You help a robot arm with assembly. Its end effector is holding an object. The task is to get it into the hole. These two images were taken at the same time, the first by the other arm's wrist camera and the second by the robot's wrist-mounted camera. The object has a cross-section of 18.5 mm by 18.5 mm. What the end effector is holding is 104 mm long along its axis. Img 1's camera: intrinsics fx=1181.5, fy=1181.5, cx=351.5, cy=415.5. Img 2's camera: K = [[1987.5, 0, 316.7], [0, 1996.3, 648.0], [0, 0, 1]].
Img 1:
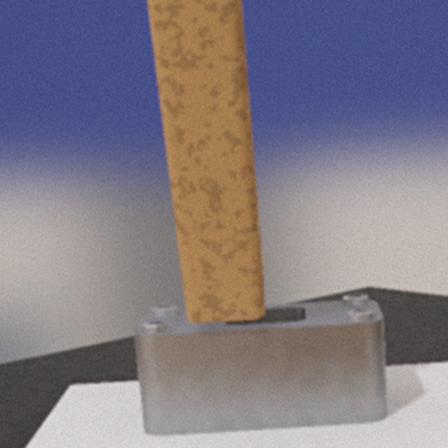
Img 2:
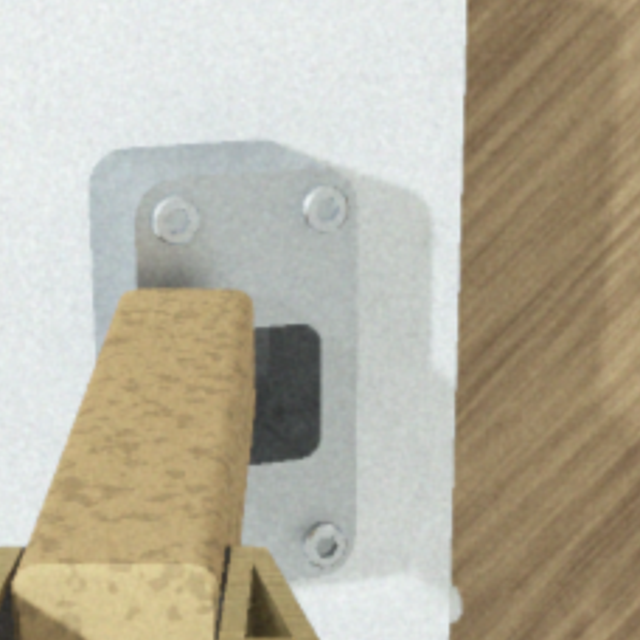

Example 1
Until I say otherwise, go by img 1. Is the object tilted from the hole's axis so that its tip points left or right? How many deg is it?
right, 1°
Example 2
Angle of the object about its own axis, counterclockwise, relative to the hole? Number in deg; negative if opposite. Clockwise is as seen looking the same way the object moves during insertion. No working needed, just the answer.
0
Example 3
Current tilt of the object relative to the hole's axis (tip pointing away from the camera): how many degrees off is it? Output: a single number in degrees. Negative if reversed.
21
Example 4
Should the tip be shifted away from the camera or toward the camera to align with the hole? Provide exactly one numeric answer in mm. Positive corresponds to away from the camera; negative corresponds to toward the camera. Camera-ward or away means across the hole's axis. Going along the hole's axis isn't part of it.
11.5
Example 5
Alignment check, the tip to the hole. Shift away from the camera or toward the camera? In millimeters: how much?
away, 11.5 mm
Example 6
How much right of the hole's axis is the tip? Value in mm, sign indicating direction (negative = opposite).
-9.4
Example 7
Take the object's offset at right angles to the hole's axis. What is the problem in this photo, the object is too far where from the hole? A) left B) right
A
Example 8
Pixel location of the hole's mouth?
(265, 315)
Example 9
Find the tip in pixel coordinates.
(226, 302)
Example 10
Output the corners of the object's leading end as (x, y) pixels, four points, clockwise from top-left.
(192, 287), (261, 283), (262, 319), (189, 323)
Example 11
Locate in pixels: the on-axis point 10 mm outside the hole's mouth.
(263, 276)
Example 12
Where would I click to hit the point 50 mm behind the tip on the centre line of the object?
(206, 104)
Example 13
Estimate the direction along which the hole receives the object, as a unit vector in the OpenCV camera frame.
[0.05, 0.96, 0.27]
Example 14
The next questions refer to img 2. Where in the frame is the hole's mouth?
(255, 397)
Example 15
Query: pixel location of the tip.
(187, 354)
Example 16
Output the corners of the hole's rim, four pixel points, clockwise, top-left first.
(186, 334), (321, 321), (321, 457), (189, 472)
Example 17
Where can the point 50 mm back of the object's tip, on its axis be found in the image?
(161, 471)
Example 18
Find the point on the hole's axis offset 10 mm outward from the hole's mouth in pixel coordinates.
(278, 416)
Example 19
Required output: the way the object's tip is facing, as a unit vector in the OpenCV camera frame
[0.00, -0.40, 0.92]
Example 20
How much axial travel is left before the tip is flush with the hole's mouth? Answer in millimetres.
5.9 mm
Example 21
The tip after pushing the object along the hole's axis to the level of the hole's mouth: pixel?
(174, 344)
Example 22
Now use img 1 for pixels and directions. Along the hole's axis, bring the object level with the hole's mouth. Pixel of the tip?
(228, 326)
